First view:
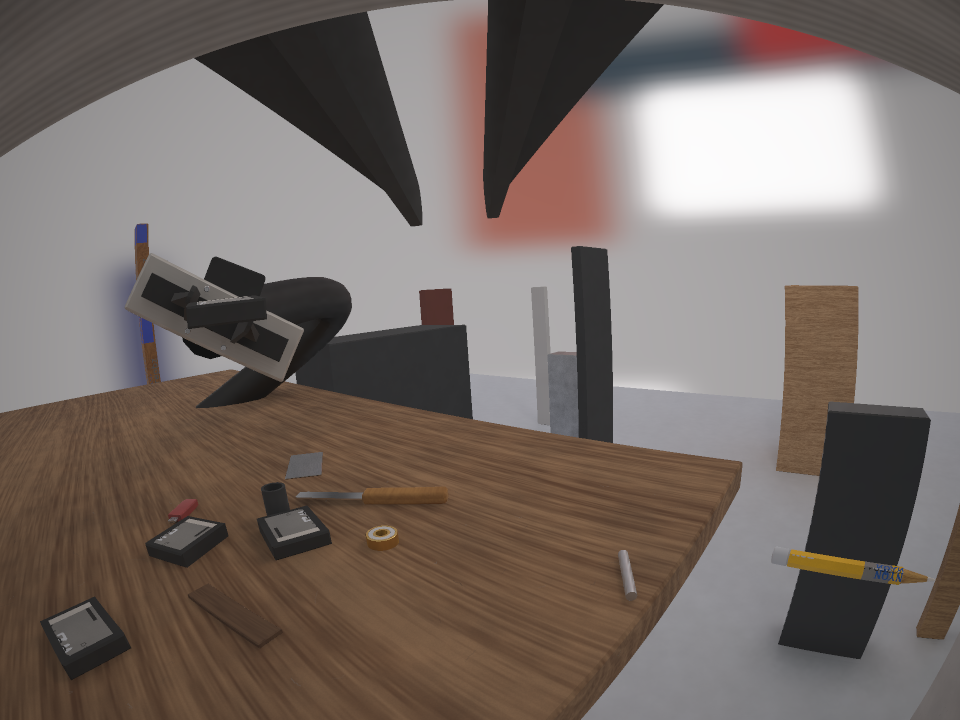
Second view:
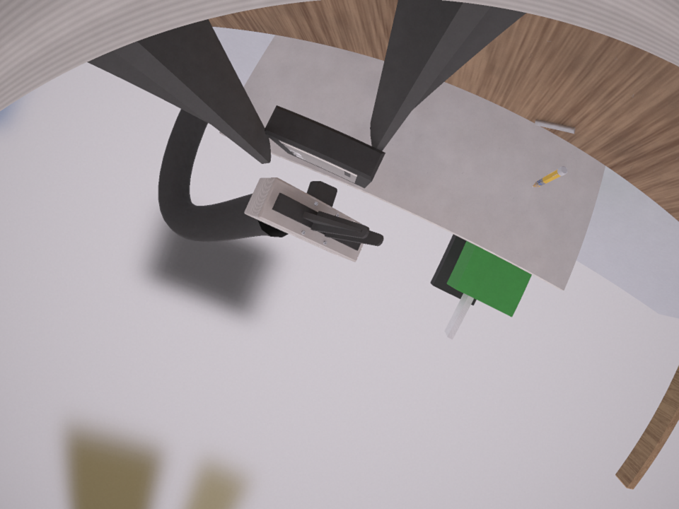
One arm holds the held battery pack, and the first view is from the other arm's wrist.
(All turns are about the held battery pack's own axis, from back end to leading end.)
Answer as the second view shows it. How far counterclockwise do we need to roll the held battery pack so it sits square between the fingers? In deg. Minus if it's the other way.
+31.0
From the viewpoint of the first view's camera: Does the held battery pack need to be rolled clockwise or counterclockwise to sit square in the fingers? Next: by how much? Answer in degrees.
31.0 degrees clockwise
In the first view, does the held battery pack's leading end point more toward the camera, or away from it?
Toward
